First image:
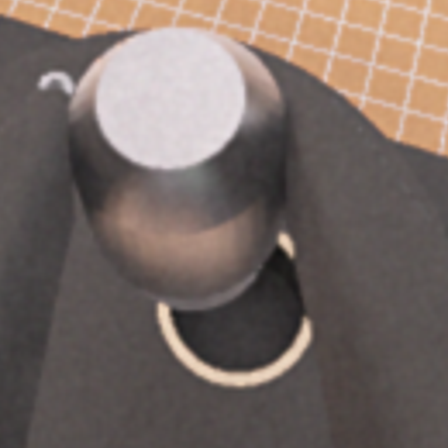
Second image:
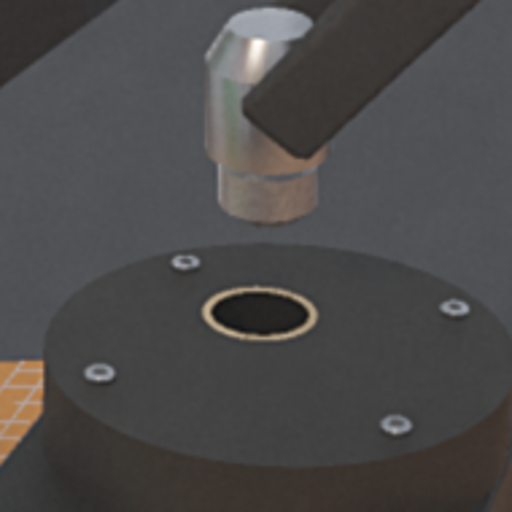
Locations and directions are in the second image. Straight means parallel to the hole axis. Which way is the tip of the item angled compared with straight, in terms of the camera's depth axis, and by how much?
Away from the camera, 2.3°
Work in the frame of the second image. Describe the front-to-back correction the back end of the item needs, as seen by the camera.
Leaning away from the camera
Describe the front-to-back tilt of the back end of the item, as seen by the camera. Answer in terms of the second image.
Leaning toward the camera
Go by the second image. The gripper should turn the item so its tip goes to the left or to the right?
So the tip goes to the left.
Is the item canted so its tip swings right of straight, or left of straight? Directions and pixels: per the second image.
Right
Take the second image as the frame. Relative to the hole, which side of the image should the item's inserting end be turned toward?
Left
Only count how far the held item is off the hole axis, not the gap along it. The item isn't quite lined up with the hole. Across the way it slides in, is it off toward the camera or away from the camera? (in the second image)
toward
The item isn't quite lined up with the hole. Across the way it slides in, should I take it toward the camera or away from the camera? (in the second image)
away
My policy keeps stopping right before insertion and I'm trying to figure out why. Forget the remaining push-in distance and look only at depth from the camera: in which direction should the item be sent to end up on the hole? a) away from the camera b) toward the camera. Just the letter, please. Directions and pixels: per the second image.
a
